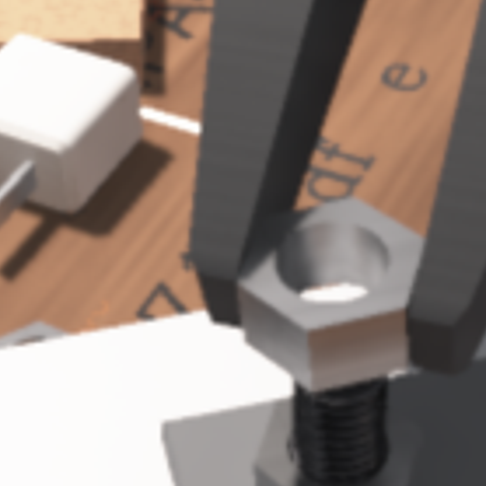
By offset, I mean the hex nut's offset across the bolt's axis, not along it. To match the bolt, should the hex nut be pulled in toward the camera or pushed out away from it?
Pushed out

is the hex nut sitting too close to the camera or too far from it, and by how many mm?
too close to the camera, 2.2 mm

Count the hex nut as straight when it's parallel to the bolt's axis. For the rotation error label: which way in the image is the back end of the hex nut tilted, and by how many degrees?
Left, 3°
